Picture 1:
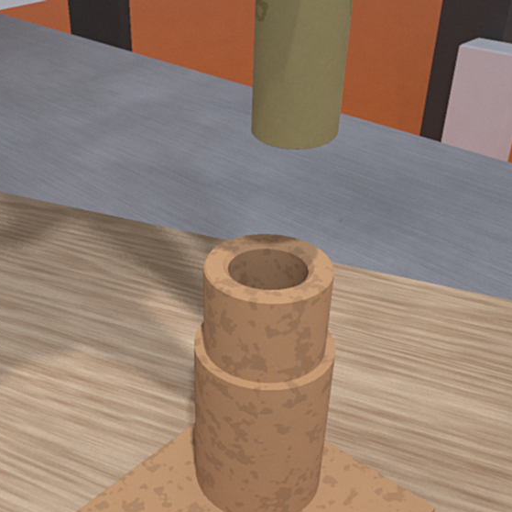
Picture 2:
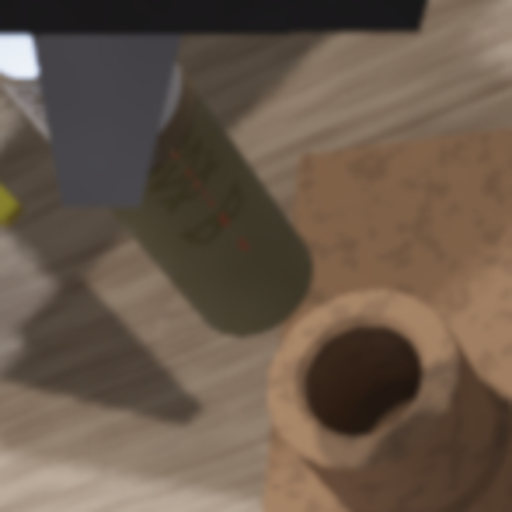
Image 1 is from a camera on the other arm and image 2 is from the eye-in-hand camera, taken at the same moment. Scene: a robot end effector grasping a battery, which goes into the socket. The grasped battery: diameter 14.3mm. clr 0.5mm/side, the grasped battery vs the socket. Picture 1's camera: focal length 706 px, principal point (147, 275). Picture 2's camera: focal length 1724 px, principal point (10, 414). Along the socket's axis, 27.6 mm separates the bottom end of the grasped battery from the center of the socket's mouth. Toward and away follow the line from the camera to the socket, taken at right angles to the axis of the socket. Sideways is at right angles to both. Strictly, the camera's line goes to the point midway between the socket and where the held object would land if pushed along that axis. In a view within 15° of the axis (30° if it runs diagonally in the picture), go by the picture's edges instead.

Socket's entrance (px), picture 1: (268, 264)
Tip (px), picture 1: (294, 131)
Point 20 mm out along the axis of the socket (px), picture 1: (273, 168)
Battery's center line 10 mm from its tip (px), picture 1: (298, 73)
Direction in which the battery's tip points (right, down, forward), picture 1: [0.06, 0.81, 0.59]
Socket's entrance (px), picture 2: (360, 376)
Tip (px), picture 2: (255, 283)
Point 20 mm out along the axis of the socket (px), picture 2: (307, 307)
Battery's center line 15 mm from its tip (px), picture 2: (201, 214)
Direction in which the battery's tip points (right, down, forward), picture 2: [0.49, 0.43, 0.76]
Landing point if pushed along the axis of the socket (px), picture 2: (332, 380)
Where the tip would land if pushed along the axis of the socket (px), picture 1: (284, 271)
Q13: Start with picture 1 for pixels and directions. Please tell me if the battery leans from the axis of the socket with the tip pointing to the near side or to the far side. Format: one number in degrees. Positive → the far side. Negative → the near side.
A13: 3.3
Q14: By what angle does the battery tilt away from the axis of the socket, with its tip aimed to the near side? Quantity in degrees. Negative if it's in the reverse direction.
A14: -3.3
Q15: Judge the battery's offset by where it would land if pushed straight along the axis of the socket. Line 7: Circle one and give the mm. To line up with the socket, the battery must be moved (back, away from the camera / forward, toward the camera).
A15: Back, away from the camera, 2 mm
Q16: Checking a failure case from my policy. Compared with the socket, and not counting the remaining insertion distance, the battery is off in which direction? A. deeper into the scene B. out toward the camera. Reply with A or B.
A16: B
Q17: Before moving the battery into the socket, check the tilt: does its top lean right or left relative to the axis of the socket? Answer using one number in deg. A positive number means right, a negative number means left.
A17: 0.0
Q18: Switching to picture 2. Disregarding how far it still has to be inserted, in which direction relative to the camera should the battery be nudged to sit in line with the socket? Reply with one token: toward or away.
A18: toward
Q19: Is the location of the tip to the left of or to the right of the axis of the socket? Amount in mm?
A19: Left, 3 mm
